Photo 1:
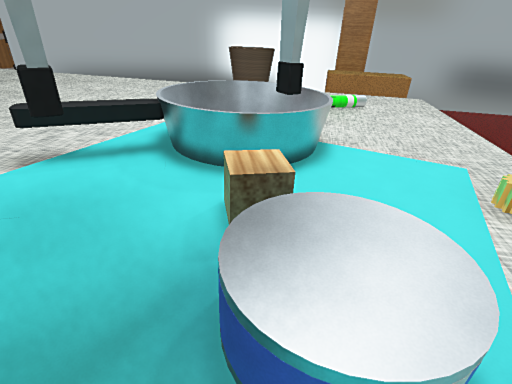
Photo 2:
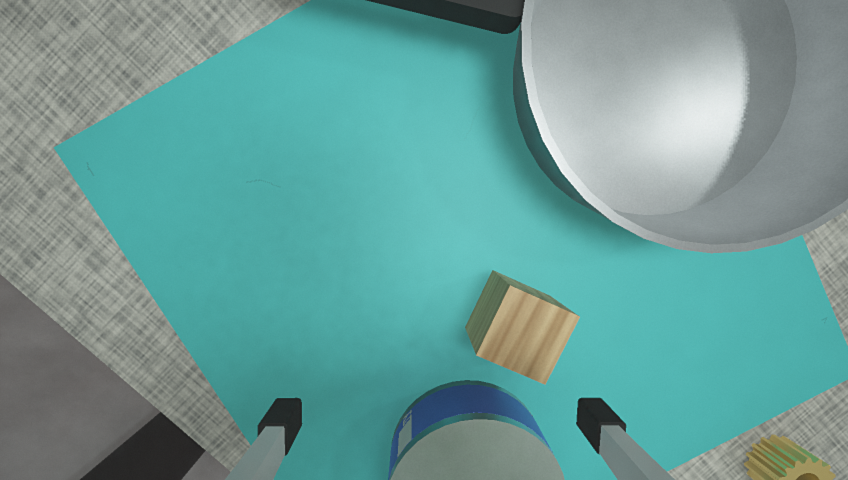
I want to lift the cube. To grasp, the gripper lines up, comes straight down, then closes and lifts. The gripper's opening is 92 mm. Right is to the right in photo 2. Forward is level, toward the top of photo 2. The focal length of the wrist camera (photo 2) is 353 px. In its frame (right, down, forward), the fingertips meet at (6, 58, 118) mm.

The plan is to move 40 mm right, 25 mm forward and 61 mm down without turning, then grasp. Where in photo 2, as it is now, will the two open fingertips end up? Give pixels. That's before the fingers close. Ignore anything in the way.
(419, 290) and (601, 292)

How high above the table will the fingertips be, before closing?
12 mm

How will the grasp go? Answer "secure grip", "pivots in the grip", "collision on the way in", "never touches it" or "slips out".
slips out

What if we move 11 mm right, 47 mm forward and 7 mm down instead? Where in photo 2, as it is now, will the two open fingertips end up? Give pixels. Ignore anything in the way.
(336, 268) and (606, 271)

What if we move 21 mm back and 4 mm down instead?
(308, 461) and (567, 460)

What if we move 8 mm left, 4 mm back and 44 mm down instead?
(315, 362) and (515, 363)

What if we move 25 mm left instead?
(225, 413) and (502, 412)
